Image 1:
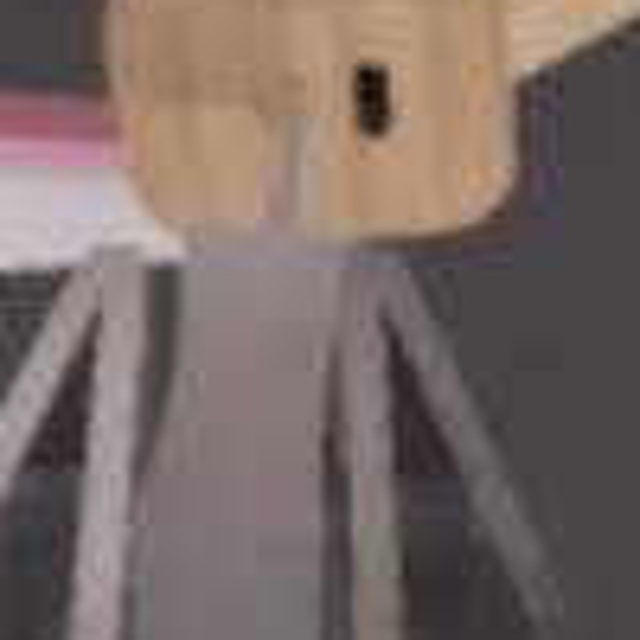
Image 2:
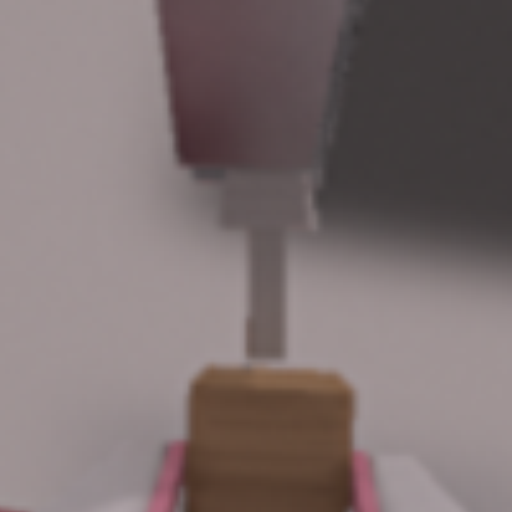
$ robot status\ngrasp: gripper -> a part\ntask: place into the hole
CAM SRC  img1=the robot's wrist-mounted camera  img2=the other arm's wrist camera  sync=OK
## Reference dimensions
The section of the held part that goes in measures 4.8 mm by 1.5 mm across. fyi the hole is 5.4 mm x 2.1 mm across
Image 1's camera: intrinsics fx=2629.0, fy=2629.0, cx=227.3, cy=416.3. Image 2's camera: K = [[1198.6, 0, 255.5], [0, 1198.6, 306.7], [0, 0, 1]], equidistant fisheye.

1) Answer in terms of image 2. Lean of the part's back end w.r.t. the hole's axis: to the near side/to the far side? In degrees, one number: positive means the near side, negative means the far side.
4
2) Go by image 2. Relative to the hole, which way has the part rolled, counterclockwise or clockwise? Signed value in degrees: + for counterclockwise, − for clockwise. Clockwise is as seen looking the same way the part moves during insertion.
-7
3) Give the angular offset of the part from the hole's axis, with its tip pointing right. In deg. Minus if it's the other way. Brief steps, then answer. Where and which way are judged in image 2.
Tip at (266, 360)
20 mm back along its center line: (267, 194)
If it were straight, that would be at (275, 196)
The difference has a component of 7.1 px left
At about 8.27 px/mm, that's 7.1 / 8.27 = 0.9 mm
Its back end leans asin(0.9 / 20) = 3° that way, so its tip points right
Answer: 3
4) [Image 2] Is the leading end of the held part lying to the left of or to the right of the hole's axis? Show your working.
Tip at (266, 360), hole at (260, 368)
Gap along the axis ≈ 1.0 mm
Pushed straight in, it lands at (266, 369)
Its miss has a component of 5.9 px right
Scale that way ≈ 8.16 px/mm
Offset = 5.9 / 8.16 = 0.7 mm
Answer: Right
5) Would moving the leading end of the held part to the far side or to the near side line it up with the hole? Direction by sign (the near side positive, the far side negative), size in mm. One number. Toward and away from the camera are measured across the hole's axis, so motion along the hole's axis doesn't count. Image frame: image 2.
-4.1
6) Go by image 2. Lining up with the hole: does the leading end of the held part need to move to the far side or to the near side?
Far side
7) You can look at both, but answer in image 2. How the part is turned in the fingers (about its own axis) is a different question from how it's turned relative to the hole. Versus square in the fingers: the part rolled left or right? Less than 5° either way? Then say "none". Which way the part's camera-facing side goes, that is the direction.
none
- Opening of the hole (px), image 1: (372, 100)
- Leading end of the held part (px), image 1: (297, 127)
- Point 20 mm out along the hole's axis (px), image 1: (375, 354)
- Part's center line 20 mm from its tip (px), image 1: (260, 371)
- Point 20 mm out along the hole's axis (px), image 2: (268, 207)
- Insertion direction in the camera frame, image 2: [-0.05, 1.00, -0.02]
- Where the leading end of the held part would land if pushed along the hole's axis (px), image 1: (298, 115)
